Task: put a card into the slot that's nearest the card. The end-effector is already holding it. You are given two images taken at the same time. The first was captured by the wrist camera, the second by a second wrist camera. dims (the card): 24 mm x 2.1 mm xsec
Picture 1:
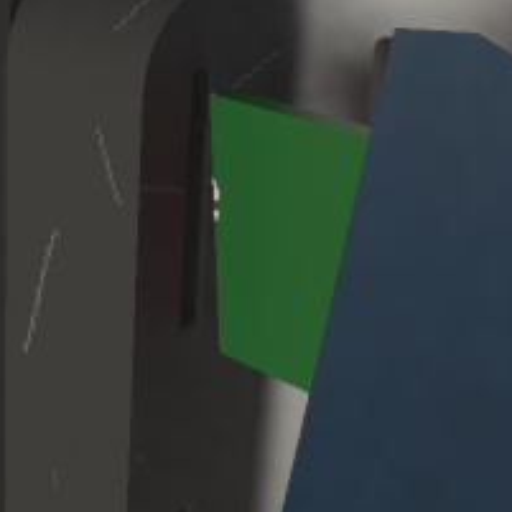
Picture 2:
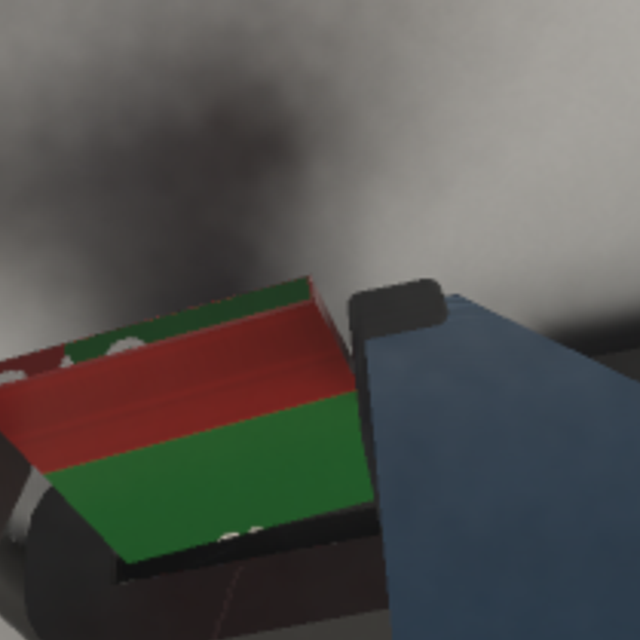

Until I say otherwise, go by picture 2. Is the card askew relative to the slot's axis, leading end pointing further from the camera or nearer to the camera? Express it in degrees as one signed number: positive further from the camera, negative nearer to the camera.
14
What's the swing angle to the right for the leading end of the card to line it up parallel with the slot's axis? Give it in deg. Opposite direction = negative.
-8
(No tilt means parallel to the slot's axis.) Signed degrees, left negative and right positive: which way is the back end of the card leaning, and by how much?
-8°
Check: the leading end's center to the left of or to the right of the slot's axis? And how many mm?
1.0 mm right
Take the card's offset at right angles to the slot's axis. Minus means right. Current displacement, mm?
-1.0 mm
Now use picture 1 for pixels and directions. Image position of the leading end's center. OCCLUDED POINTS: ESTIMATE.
(222, 222)
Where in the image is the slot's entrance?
(197, 203)
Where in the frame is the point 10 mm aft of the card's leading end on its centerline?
(303, 252)
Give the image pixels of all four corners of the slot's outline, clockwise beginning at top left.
(195, 75), (213, 67), (199, 321), (182, 333)
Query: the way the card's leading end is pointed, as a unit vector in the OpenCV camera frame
[-0.69, -0.17, 0.70]
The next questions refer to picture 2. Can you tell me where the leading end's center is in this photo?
(267, 515)
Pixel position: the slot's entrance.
(261, 538)
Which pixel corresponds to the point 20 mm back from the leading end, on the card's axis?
(192, 412)
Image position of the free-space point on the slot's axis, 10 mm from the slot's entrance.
(236, 461)
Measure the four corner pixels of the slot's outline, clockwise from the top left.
(114, 552), (406, 497), (411, 524), (114, 580)
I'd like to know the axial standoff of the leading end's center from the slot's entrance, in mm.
2.7
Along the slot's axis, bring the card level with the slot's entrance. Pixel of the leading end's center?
(273, 536)
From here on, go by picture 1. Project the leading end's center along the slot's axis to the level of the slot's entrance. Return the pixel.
(196, 214)
